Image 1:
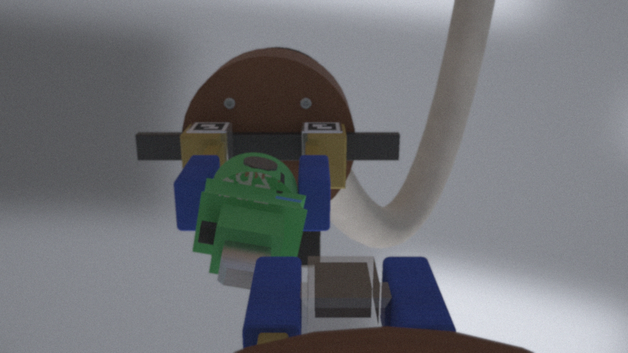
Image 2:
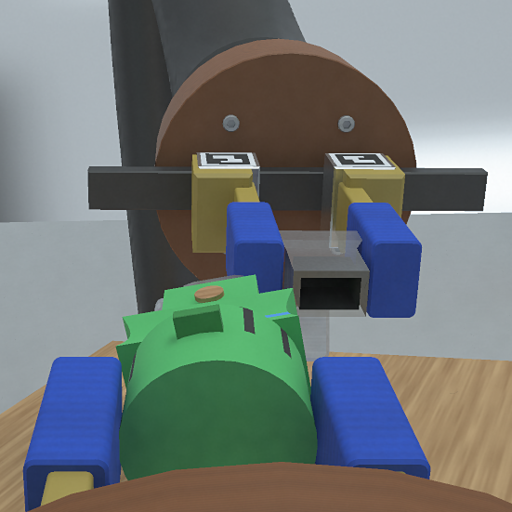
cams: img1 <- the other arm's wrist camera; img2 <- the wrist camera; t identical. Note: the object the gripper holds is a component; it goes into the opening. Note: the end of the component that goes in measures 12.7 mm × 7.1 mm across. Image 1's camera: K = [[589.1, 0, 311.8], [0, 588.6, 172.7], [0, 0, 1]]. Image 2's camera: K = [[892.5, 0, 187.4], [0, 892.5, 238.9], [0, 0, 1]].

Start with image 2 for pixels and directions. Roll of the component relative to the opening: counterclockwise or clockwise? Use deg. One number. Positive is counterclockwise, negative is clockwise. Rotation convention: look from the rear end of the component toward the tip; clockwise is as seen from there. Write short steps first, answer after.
Across its tip, its midline runs from x=195, y=292 to x=237, y=285
Matched to the opening, that would run from x=195, y=288 to x=237, y=289
So it's rolled about 12° counterclockwise
Answer: 12
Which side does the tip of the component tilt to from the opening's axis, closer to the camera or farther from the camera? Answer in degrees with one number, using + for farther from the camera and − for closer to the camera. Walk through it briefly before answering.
Tip at x=216, y=289
50 mm back along its center line: x=217, y=410
If it were straight, that would be at x=230, y=406
The difference has a component of 0.6 px farther from the camera
At about 5.47 px/mm, that's 0.6 / 5.47 = 0.1 mm
Its rear end leans asin(0.1 / 50) = 0° that way
Answer: 0
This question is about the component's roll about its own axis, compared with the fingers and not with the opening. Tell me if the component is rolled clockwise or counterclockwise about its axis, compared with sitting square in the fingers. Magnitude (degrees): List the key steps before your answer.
Across its tip, its midline runs from x=195, y=292 to x=237, y=285
Square in the fingers, that would run from x=195, y=288 to x=237, y=289
So it's rolled about 12° counterclockwise
Answer: counterclockwise, 12°
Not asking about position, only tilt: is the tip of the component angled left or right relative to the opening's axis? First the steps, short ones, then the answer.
Tip at x=216, y=289
50 mm back along its center line: x=217, y=410
If it were straight, that would be at x=230, y=406
The difference has a component of 14.0 px left
At about 6.15 px/mm, that's 14.0 / 6.15 = 2.3 mm
Its rear end leans asin(2.3 / 50) = 3° that way, so its tip points right
Answer: right
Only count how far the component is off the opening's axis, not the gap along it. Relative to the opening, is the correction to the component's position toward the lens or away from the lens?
Away from the lens
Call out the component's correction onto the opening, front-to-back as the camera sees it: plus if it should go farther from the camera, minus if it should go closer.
+8.2 mm
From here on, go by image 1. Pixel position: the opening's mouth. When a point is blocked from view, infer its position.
x=340, y=275
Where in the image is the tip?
x=242, y=279
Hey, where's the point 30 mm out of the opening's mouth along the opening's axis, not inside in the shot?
x=336, y=227
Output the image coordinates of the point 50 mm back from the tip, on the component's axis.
x=253, y=204
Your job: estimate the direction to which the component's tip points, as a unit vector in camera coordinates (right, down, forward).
[0.04, 0.33, -0.94]
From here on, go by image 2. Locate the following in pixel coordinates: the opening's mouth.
x=330, y=294
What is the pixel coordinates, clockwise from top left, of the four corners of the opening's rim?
x=300, y=277, x=361, y=278, x=359, y=310, x=299, y=309
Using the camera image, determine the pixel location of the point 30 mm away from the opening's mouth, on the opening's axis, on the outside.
x=357, y=356
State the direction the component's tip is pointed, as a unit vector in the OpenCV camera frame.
[0.03, -0.34, 0.94]
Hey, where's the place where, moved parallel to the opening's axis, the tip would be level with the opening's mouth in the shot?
x=216, y=288
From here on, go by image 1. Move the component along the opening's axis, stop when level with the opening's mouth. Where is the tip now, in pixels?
x=242, y=280
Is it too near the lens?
No
